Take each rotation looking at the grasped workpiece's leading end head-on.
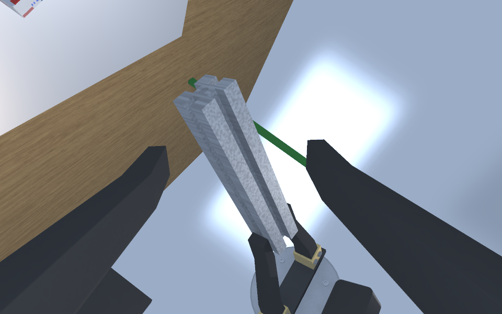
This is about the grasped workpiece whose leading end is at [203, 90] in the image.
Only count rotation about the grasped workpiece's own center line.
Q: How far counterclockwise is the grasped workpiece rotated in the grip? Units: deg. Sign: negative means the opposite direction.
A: -7
